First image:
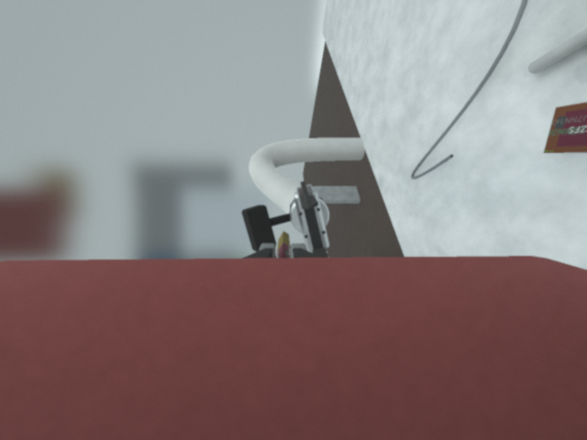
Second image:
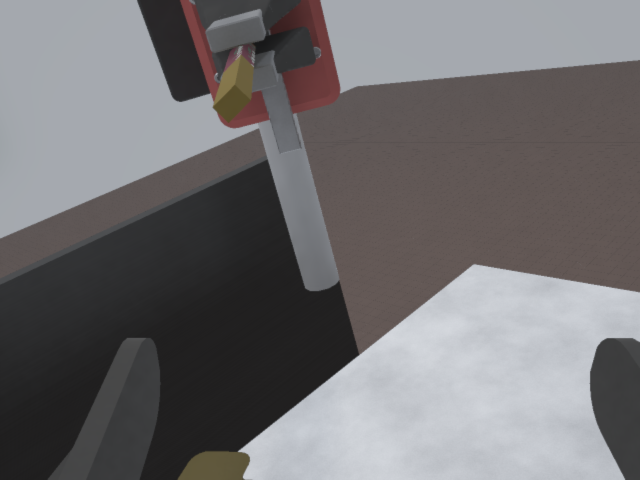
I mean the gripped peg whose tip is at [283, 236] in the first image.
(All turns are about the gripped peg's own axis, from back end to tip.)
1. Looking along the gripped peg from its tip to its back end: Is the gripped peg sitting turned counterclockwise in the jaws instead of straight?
yes

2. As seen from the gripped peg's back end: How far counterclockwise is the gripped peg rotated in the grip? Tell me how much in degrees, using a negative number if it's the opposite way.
-29

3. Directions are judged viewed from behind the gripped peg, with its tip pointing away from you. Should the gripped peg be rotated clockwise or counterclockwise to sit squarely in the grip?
counterclockwise

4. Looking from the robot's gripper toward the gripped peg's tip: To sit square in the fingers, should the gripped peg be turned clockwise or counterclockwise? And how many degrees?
29° counterclockwise
